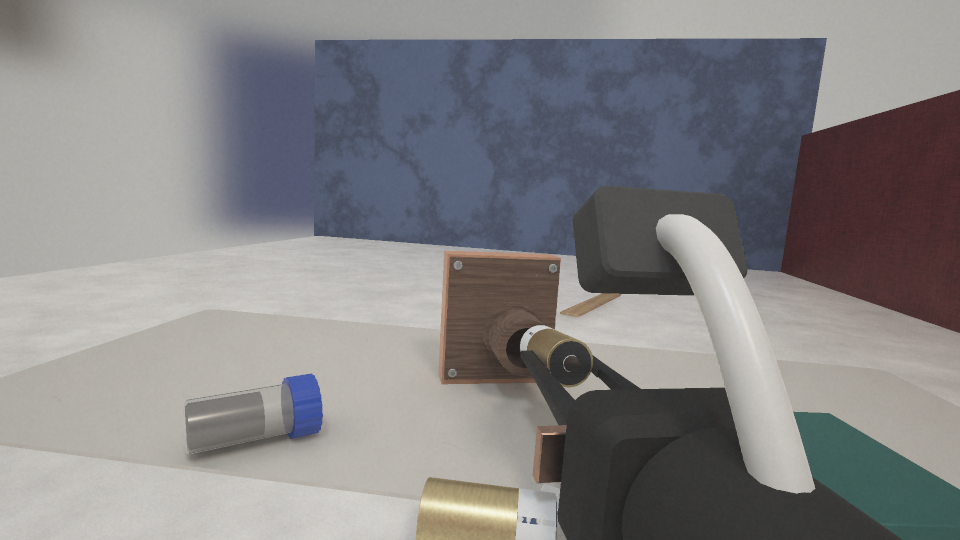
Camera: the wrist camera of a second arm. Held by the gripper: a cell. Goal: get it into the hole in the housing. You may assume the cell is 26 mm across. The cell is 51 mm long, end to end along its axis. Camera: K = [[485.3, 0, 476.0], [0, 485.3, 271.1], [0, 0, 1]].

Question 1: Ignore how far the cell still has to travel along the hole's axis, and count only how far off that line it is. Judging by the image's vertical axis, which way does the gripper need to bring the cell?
Down
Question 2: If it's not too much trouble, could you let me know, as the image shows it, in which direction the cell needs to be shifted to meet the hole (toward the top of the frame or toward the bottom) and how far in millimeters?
Toward the bottom of the frame, 2.7 mm
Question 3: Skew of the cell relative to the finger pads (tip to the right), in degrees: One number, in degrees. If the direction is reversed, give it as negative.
-1
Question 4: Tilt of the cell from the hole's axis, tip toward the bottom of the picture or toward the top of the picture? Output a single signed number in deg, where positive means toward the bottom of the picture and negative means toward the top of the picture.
+7
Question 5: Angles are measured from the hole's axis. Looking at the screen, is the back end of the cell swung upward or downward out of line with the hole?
upward
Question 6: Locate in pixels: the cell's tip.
(539, 345)
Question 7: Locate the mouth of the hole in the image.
(526, 348)
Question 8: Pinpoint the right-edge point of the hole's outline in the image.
(546, 347)
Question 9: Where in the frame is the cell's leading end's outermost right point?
(559, 344)
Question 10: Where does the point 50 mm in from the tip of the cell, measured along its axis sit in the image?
(570, 363)
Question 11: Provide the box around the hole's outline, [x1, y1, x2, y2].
[506, 328, 546, 367]
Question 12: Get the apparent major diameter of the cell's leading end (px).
41 px
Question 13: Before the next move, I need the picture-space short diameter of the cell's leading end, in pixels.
39 px
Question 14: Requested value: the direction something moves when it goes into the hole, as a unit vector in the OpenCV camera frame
[-0.18, -0.16, 0.97]
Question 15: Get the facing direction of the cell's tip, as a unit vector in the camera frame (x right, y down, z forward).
[-0.20, -0.03, 0.98]
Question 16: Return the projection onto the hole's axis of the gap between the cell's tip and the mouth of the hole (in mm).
4.6 mm
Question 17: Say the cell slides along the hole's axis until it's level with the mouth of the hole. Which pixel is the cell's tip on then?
(537, 343)
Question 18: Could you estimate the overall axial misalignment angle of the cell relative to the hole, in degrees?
7°
